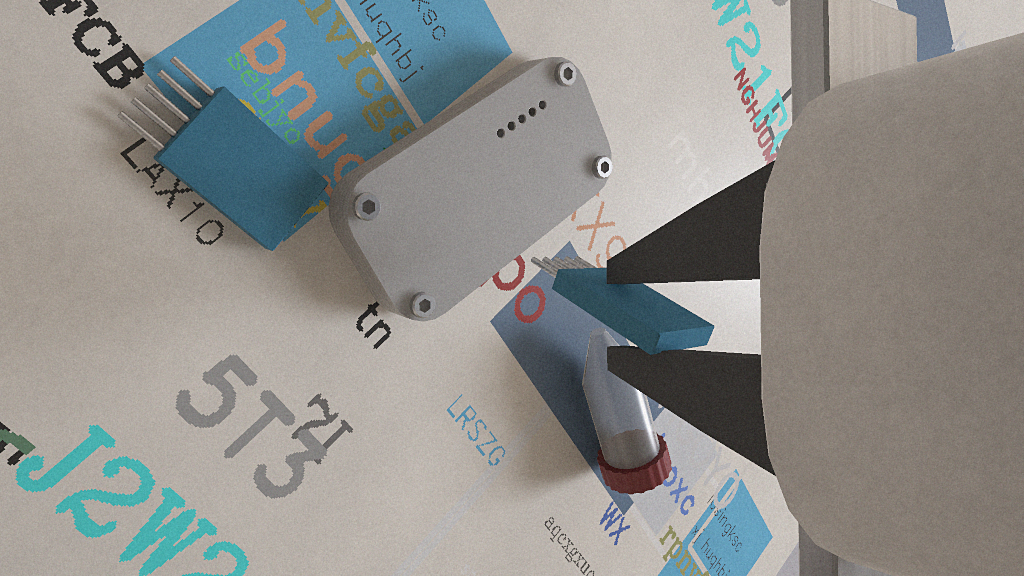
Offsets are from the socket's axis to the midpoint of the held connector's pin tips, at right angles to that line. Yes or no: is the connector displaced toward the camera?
Yes
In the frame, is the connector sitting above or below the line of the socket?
Below
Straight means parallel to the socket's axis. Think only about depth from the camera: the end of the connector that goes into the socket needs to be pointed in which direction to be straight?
Away from the camera
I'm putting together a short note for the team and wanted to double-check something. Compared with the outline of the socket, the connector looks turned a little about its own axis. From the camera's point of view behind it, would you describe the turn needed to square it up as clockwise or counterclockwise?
Counterclockwise
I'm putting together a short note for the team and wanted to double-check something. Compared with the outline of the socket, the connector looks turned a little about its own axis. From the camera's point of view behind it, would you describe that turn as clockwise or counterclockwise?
Clockwise
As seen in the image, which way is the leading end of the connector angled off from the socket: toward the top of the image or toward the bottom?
top
